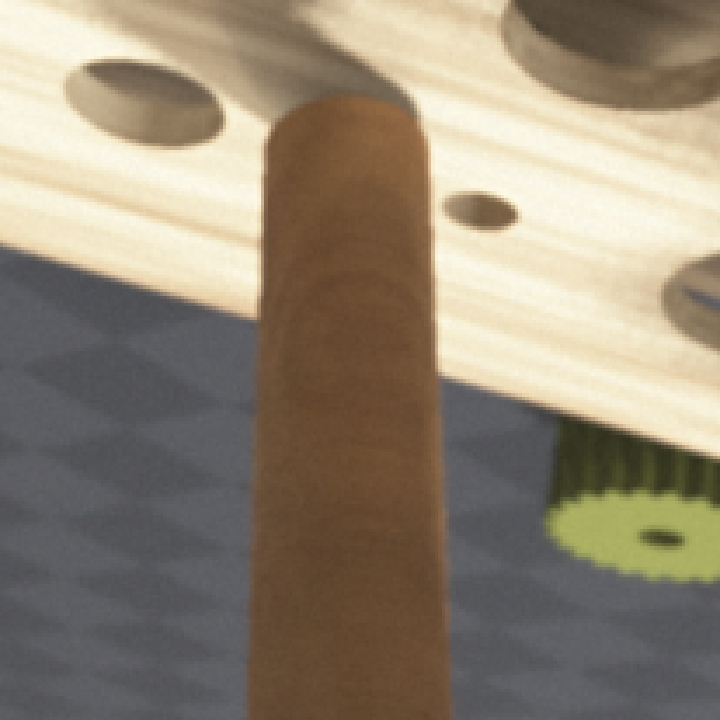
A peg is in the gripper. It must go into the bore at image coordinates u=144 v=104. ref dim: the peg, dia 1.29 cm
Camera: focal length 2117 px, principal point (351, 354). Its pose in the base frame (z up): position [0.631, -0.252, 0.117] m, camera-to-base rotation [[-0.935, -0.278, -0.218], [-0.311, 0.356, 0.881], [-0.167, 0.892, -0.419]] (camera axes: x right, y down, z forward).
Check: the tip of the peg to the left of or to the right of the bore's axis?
Right
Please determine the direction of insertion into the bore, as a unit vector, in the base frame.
[0.00, 0.00, -1.00]
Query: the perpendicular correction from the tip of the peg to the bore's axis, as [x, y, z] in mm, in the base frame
[14.8, 8.6, 0.0]
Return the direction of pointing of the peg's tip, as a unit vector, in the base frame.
[0.09, 0.25, -0.96]
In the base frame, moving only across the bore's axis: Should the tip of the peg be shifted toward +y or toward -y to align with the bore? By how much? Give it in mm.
+y, 8.6 mm
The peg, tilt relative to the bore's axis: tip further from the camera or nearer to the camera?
Further
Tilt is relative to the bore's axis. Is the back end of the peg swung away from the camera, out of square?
No
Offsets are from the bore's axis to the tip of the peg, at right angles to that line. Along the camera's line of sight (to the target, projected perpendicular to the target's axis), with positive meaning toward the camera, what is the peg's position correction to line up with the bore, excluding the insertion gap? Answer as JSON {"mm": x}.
{"mm": -6.1}
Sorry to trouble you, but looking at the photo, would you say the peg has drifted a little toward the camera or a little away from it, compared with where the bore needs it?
toward
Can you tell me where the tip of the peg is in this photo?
(346, 143)
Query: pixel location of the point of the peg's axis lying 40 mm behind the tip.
(348, 594)
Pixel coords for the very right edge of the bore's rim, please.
(226, 123)
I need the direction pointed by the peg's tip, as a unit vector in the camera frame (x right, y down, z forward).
[0.00, -0.80, 0.60]
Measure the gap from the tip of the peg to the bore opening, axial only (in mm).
2.9 mm
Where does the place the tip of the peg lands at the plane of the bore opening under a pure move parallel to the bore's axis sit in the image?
(353, 111)
